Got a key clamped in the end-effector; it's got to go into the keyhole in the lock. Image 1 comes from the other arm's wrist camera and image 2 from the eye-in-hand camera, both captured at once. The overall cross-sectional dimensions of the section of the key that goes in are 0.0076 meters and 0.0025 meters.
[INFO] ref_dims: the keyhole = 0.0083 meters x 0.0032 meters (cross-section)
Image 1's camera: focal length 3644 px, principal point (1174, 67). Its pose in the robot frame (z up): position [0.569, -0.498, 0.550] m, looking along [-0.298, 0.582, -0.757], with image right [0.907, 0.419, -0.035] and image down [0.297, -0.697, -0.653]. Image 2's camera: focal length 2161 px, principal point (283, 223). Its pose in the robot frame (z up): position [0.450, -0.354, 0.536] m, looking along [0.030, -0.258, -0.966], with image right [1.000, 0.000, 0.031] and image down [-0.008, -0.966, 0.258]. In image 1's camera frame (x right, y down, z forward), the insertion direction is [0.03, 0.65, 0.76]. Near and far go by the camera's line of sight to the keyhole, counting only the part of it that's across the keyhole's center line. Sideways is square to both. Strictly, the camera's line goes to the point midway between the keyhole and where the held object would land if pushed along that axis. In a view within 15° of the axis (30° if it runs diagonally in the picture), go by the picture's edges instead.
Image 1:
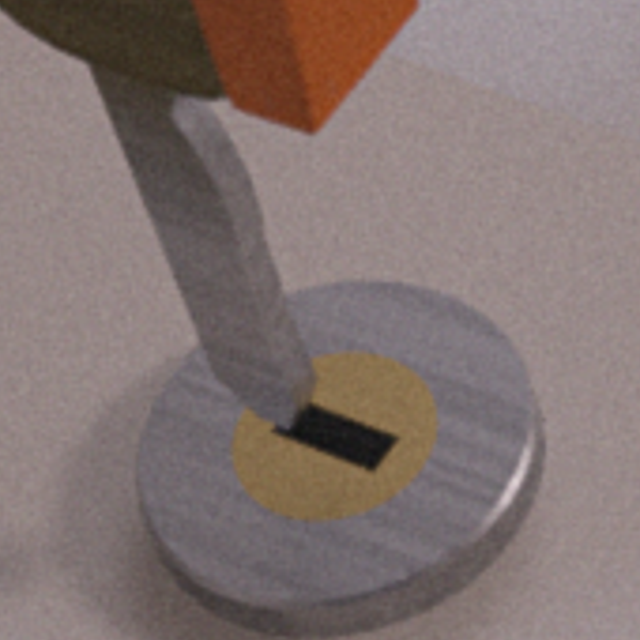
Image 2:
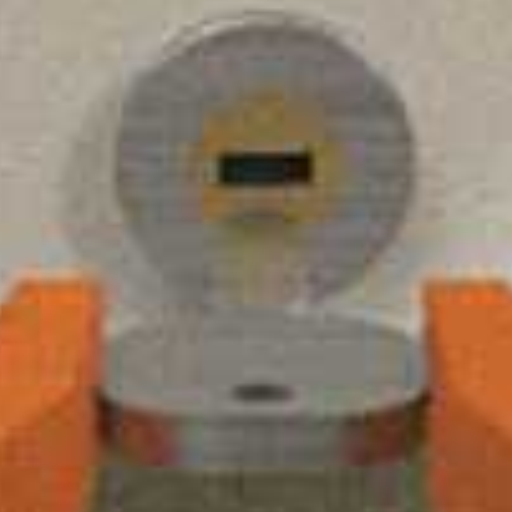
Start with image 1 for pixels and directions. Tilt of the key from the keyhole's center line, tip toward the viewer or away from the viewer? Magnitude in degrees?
2.0 degrees toward

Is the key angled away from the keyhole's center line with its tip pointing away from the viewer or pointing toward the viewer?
toward

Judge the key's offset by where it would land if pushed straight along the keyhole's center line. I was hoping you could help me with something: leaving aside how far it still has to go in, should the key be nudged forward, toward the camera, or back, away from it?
back
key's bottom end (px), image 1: (285, 409)
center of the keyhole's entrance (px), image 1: (335, 435)
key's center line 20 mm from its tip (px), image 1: (207, 208)
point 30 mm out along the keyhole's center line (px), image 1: (230, 145)
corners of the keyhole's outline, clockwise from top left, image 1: (296, 397), (400, 437), (374, 474), (269, 432)
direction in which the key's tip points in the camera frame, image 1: [0.06, 0.67, 0.74]
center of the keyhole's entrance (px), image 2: (265, 168)
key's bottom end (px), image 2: (267, 224)
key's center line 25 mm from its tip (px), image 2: (265, 306)
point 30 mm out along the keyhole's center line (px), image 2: (275, 264)
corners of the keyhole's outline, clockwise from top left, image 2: (218, 151), (313, 150), (313, 186), (218, 186)
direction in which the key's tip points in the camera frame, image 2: [0.00, -0.24, 0.97]
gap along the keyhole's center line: 6.9 mm
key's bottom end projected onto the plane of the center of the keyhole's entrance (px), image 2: (265, 203)
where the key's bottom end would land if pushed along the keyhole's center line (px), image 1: (308, 471)

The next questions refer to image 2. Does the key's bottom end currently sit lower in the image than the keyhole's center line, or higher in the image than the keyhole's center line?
lower

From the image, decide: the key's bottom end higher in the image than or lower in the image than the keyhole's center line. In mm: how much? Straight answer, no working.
3.1 mm lower
